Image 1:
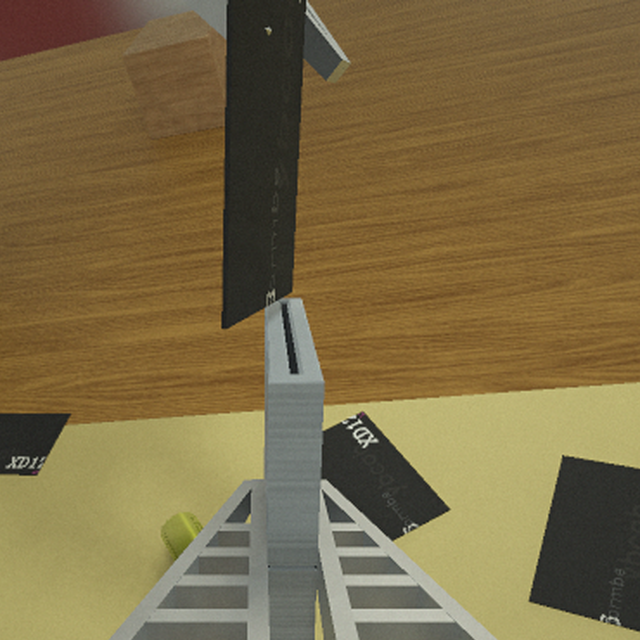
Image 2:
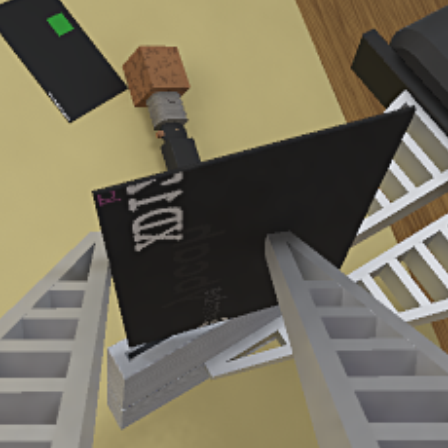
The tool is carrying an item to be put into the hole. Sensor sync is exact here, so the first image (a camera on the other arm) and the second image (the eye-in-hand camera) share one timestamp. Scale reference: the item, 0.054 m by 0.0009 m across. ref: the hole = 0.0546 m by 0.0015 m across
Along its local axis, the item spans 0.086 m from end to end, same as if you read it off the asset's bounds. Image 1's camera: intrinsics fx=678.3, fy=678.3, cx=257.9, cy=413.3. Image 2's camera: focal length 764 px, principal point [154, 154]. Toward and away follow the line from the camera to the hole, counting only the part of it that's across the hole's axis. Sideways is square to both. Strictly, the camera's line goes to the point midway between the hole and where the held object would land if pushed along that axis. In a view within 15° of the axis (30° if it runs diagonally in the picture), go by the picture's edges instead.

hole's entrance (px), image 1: [288, 330]
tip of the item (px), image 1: [263, 307]
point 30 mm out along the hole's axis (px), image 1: [291, 174]
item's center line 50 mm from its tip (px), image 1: [273, 30]
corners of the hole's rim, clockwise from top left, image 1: [280, 301], [287, 301], [299, 371], [290, 371]
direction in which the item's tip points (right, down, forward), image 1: [-0.03, 0.95, 0.30]
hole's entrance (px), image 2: [219, 305]
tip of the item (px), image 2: [230, 317]
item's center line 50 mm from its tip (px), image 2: [243, 239]
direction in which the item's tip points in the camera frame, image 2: [0.04, 0.50, 0.87]
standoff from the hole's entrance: 5 mm
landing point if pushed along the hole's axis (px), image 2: [228, 323]
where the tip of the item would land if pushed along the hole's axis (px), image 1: [263, 329]

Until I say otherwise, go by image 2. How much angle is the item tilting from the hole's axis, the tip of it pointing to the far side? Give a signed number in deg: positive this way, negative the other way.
2.7

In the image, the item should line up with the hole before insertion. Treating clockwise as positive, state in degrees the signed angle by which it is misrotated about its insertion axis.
+14.4°

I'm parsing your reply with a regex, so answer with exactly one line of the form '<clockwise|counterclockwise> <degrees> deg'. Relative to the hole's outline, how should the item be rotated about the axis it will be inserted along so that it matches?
counterclockwise 14.4 deg

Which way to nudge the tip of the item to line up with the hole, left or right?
left

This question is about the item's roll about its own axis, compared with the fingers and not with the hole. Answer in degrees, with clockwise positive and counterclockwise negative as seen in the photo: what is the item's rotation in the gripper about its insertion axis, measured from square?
-15.6°

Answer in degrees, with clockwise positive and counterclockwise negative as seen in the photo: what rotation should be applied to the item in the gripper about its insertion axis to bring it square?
+15.6°

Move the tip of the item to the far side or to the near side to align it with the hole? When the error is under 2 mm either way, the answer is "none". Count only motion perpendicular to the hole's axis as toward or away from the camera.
far side

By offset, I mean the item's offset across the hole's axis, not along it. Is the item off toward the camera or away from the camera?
toward the camera

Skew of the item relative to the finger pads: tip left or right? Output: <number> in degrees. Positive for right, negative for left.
1.6

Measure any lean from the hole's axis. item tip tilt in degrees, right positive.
4.3

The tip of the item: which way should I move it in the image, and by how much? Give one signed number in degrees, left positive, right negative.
4.3°

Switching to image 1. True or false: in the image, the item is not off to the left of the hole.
False

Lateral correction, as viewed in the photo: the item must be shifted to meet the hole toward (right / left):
Right
